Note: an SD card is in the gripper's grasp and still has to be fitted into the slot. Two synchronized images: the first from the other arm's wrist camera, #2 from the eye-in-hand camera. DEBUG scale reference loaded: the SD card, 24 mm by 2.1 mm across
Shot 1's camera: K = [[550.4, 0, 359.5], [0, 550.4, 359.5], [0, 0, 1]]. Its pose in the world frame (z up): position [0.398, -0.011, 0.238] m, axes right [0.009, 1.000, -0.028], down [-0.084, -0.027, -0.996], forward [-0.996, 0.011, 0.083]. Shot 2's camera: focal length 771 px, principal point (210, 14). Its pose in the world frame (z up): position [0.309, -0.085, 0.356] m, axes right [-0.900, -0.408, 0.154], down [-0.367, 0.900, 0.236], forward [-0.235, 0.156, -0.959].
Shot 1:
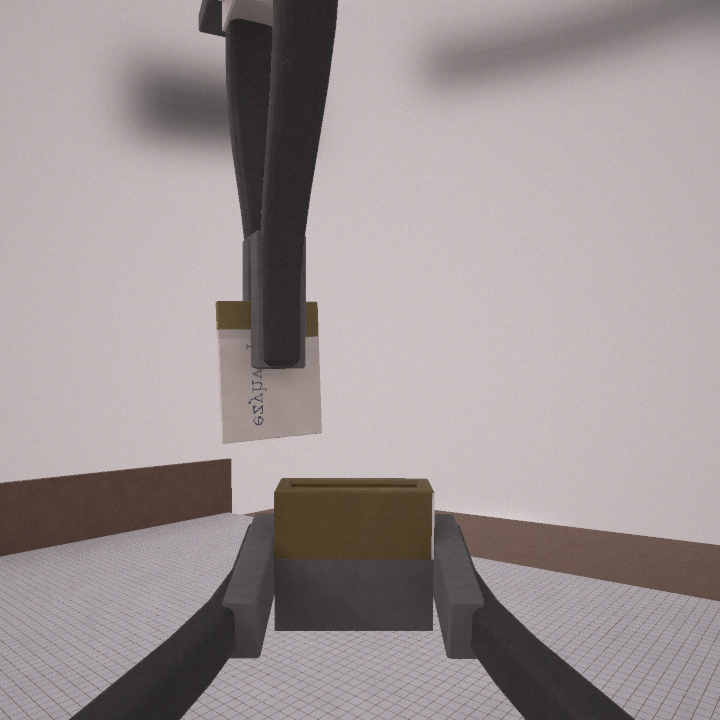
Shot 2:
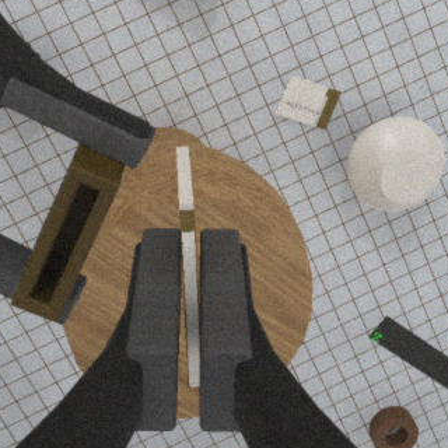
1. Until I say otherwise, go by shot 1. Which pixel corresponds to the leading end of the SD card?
(273, 437)
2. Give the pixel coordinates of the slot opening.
(354, 483)
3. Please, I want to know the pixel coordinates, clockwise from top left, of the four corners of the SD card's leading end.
(221, 442), (318, 432), (322, 433), (223, 444)
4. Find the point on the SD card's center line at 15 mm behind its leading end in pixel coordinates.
(270, 374)
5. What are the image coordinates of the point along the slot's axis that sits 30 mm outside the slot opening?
(355, 337)
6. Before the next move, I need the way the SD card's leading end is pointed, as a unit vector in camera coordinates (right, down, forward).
[0.03, 1.00, 0.02]
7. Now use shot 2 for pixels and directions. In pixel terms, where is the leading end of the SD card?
(185, 209)
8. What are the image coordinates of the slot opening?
(63, 246)
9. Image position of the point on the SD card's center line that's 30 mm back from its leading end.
(191, 303)
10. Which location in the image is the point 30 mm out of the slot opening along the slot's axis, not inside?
(30, 347)
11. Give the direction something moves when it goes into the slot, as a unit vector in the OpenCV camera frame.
[-0.02, -0.21, 0.98]
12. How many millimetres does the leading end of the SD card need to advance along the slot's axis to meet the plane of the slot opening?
6.2 mm
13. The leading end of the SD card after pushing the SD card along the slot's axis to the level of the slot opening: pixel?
(185, 194)
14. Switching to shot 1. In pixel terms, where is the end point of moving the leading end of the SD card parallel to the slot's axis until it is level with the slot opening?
(273, 463)
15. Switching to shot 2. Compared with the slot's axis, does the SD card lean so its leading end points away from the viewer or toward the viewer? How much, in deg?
Away, 2°
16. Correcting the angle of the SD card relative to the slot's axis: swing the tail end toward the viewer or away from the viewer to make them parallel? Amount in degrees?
Away, 2°
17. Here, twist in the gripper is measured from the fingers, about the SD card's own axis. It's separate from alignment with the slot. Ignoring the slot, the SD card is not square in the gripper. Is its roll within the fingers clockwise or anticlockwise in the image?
Anticlockwise
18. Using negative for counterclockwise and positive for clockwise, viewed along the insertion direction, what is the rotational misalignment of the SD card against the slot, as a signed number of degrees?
-27°
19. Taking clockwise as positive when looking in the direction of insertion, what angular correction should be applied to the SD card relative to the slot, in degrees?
27°
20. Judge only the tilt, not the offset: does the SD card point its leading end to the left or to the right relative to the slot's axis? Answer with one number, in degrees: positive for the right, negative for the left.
-2
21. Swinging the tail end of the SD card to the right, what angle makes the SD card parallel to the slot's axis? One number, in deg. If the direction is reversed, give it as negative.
-2
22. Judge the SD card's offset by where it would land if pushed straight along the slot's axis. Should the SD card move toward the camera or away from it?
away
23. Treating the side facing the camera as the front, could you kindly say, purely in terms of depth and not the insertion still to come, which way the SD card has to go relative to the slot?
Toward the back
